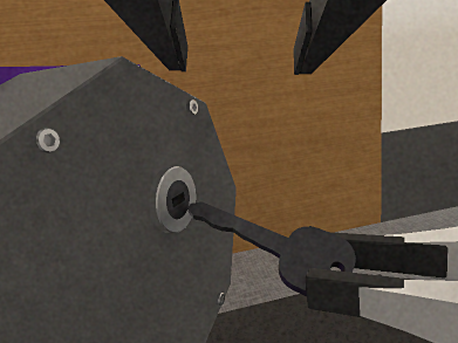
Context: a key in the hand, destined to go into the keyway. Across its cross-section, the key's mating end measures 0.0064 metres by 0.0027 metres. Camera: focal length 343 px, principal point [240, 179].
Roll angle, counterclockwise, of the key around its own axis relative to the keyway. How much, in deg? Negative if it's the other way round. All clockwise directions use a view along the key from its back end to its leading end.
30
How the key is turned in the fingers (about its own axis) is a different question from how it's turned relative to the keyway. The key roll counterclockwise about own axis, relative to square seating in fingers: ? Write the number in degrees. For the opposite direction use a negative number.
30
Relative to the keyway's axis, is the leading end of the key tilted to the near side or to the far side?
near side
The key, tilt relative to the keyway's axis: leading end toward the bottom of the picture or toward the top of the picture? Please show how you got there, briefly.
Leading end at [189, 208]
30 mm back along its center line: [274, 244]
If it were straight, that would be at [276, 214]
The difference has a component of 31.0 px toward the bottom of the picture
At about 3.42 px/mm, that's 31.0 / 3.42 = 9.1 mm
Its back end leans asin(9.1 / 30) = 18° that way, so its leading end points toward the top of the picture
Final answer: up
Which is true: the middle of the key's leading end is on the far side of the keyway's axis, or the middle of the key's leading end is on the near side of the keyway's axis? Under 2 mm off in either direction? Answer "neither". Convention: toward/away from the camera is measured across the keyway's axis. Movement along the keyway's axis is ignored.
far side
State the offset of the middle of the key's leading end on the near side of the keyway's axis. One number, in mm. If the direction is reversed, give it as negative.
-4.8
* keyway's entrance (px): [178, 199]
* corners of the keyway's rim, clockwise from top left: [171, 198], [183, 191], [185, 200], [173, 208]
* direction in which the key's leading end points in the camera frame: [-0.89, -0.34, 0.30]
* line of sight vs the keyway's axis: 55 degrees
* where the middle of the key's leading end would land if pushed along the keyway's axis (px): [186, 207]
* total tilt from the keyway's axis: 19 degrees
